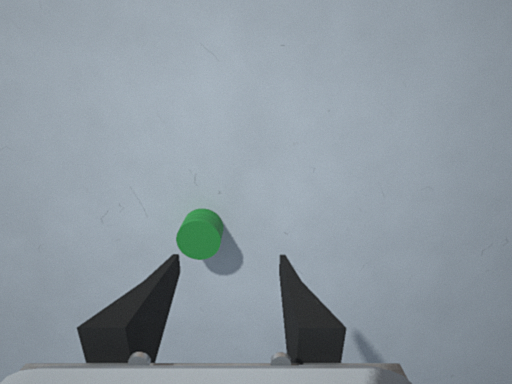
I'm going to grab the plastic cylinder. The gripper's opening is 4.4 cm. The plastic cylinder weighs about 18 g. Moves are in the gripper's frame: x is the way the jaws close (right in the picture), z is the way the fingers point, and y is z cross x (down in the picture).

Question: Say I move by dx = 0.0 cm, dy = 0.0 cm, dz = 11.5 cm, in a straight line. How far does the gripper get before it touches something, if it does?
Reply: About 10.3 cm

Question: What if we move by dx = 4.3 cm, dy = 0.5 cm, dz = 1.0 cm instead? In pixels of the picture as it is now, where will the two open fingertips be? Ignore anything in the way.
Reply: (275, 260) and (365, 261)

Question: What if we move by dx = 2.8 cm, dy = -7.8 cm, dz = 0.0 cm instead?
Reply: (241, 71) and (366, 73)

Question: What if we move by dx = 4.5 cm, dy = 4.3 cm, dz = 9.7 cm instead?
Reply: (267, 239) and (321, 239)
